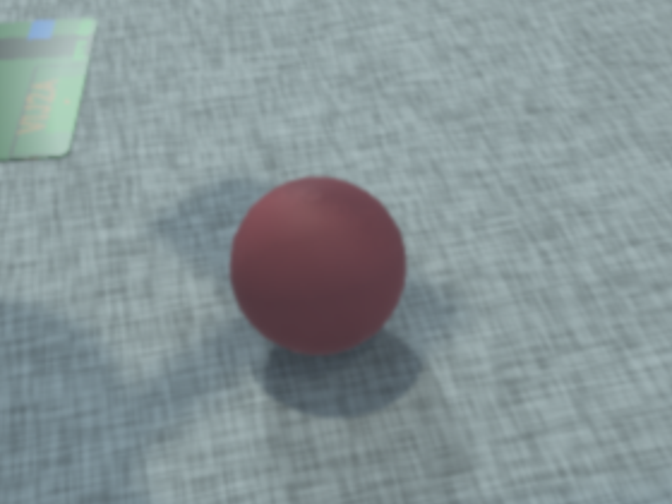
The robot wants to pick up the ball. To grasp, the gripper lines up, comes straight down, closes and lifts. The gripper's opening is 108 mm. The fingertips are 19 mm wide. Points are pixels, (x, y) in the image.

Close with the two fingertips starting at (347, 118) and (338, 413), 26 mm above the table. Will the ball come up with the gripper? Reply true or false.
true
